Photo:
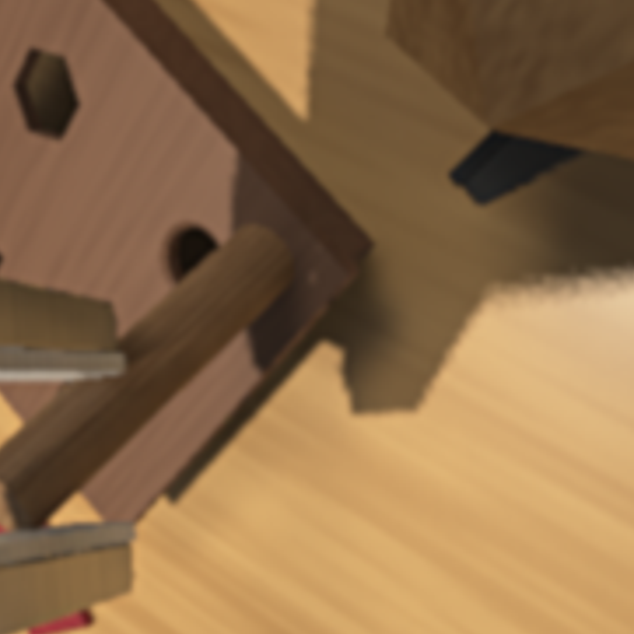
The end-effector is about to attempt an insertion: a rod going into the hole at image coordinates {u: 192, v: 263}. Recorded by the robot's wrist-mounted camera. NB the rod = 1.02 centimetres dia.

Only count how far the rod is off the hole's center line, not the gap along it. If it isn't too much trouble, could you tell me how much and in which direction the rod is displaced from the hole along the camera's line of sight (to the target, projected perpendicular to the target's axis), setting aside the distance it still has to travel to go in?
13.7 mm toward the camera
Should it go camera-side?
No.
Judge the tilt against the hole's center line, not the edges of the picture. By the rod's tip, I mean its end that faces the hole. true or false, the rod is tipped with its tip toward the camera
true
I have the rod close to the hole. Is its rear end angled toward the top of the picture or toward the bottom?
Bottom
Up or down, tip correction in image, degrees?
Down 17°
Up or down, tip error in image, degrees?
Up 17°
